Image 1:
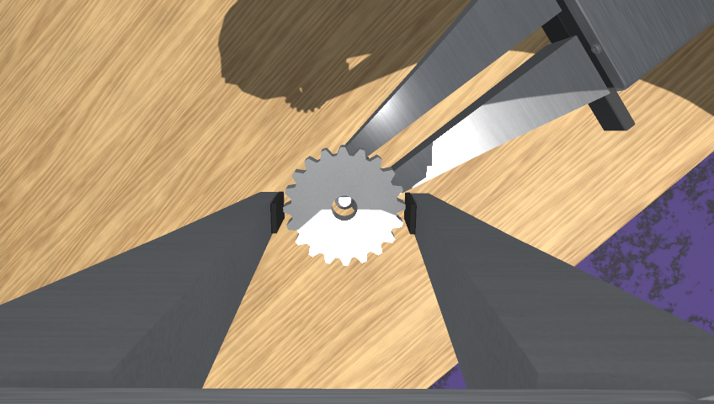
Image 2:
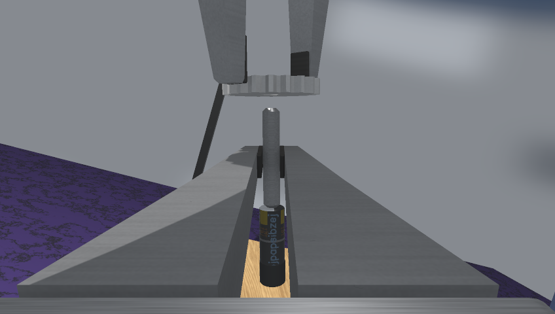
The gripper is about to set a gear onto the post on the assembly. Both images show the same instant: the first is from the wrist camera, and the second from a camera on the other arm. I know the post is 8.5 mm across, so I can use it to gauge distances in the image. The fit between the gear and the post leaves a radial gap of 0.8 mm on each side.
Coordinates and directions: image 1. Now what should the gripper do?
It's lined up and straight, so guide it straight on.
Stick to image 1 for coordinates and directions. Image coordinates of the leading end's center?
(344, 203)
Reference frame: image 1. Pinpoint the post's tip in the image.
(344, 200)
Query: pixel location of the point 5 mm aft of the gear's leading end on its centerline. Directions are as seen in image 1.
(344, 206)
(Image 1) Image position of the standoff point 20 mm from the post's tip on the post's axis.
(344, 213)
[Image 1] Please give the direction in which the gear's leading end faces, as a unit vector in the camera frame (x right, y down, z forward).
[-0.02, -0.24, 0.97]
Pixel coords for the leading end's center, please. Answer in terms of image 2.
(271, 94)
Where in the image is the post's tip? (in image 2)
(270, 108)
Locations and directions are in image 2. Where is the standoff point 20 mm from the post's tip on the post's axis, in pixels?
(270, 66)
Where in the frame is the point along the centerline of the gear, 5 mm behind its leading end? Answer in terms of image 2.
(271, 84)
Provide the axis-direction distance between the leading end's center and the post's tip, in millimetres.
6 mm
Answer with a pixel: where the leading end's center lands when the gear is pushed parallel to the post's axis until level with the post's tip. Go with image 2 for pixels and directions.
(271, 108)
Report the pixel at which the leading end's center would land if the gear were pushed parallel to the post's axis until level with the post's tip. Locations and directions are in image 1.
(344, 199)
